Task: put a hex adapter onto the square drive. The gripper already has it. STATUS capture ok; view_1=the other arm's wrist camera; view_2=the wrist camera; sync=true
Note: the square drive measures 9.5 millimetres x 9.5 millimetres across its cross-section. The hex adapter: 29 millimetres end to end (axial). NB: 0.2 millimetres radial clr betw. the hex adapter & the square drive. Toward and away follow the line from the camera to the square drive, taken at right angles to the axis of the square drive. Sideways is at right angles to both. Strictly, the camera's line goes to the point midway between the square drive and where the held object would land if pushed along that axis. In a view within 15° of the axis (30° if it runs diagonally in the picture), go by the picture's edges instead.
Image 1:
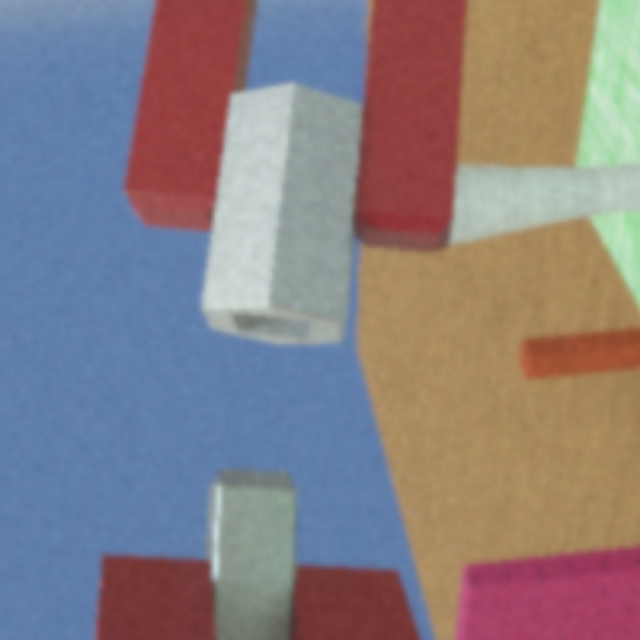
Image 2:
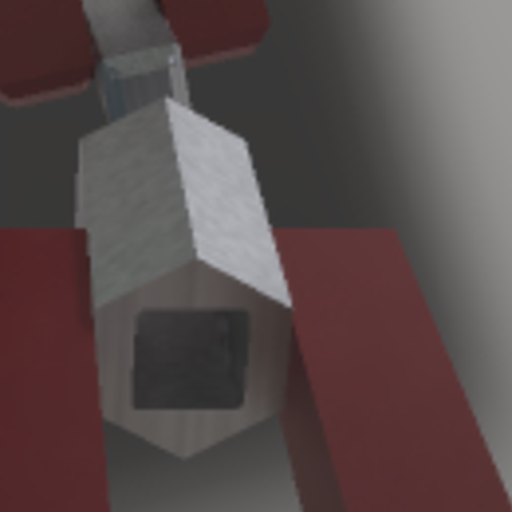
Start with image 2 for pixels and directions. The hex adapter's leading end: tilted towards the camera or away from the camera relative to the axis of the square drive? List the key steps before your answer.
If it were straight, the hex adapter would be seen about 26° from end-on
It's seen about 31° from end-on
Its back end leans 31 - 26 = 5° away from the camera, so its leading end points towards the camera
Answer: Towards
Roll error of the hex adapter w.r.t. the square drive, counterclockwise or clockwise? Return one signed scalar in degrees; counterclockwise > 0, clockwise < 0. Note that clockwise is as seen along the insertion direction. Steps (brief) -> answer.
Across its leading end, its midline runs from [77, 181] to [240, 182]
Matched to the square drive, that would run from [78, 197] to [240, 166]
So it's rolled about 12° clockwise
Answer: -12
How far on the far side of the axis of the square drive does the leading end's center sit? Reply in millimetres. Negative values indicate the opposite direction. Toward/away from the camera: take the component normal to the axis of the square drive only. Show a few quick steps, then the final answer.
Image 2: leading end at [159, 181], square drive at [149, 95]
Image 1: leading end at [274, 326], square drive at [253, 470]
Let g be the gap along the axis, d the offset away from image 2's camera, and s the offset to the right in image 2
s ≈ -2.5 mm
In image 2 it looks 8.3 mm out along the axis: 0.39 g + 0.92 d + 0.02 s = 8.3
In image 1 it looks 17.1 mm out along the axis: 1.0 g - 0.01 d = 17.1
Solving: g = 17.1 mm, d = 1.8 mm
Answer: 1.8
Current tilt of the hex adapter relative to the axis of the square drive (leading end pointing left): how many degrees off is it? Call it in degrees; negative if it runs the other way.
-6
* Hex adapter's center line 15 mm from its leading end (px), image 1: [287, 211]
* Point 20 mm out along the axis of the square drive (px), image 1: [260, 300]
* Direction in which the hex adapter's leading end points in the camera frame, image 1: [-0.13, 0.91, -0.40]
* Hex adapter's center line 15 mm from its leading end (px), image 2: [174, 266]
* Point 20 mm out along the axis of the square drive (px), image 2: [179, 168]
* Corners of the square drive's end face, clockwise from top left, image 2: [109, 71], [176, 56], [187, 120], [121, 135]
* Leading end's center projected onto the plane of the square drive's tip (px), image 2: [134, 118]
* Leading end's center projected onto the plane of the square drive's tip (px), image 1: [268, 471]
